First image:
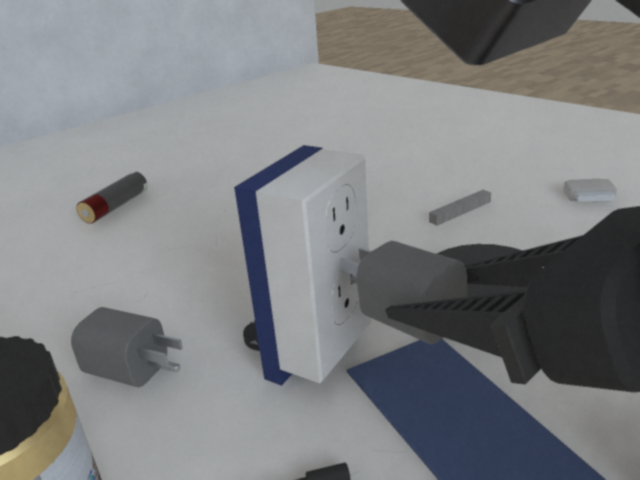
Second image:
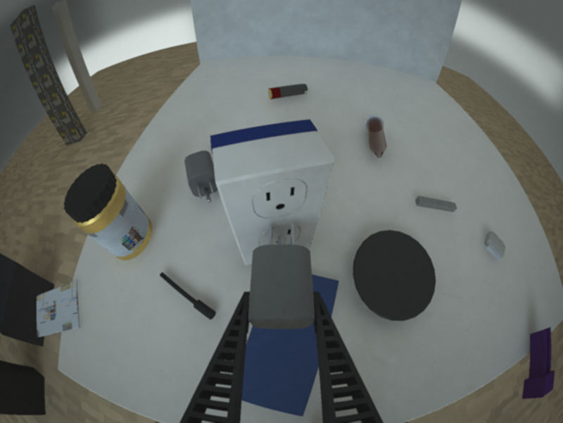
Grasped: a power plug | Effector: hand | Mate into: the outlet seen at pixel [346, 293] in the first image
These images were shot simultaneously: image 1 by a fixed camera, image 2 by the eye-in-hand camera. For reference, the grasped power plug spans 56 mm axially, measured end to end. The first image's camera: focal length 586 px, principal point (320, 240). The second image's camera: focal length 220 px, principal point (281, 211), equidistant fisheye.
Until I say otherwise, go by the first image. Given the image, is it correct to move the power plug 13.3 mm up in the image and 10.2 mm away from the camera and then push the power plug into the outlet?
No. That move goes the wrong way. Swing the power plug's back end 6 deg up in the image and 15 deg away from the camera, pivoting on its tip. Move the power plug 13.3 mm down in the image and 10.2 mm away from the camera. Then guide it straight in.
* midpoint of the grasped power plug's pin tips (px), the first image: (351, 267)
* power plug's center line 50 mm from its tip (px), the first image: (434, 298)
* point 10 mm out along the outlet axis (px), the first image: (363, 298)
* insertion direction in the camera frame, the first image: [-0.85, -0.19, 0.48]
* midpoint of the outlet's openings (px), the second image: (279, 237)
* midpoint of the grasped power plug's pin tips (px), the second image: (281, 231)
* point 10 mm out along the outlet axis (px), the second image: (283, 250)
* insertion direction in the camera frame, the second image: [-0.27, -0.80, 0.54]
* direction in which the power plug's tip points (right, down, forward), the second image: [0.00, -0.78, 0.62]
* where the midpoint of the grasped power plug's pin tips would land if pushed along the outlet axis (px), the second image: (279, 225)
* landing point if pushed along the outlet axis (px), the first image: (344, 265)
